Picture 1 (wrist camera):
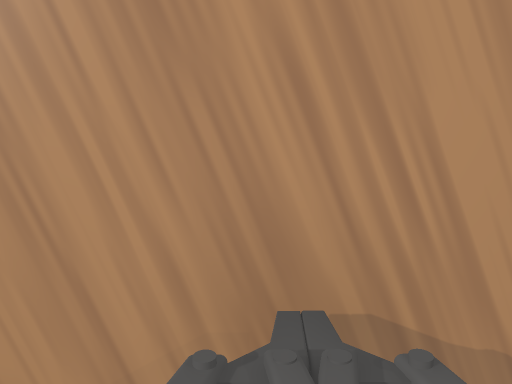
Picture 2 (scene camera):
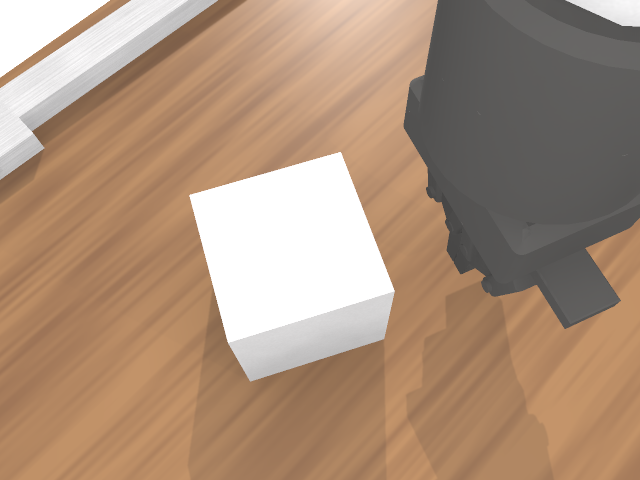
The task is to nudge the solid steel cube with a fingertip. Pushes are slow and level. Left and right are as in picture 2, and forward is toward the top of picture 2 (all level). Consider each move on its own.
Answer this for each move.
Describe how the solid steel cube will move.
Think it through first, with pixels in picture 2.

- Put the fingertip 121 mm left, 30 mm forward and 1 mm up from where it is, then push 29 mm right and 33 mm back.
Center of mass: [293, 272]
Path: [174, 188] to [240, 260]
Looking along the push, its line passes 9 mm right of the center of mass.
Pushing on the right turns it counterclockwise.
Answer: It slides, and turns counterclockwise by about 30° (seen from above).

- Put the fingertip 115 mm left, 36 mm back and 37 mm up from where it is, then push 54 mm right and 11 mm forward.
Center of mass: [293, 272]
Path: [147, 311] to [315, 279]
Looking along the push, its line passes 13 mm right of the center of mass.
Pushing on the right turns it counterclockwise.
Answer: It slides, and turns counterclockwise by about 20° (seen from above).
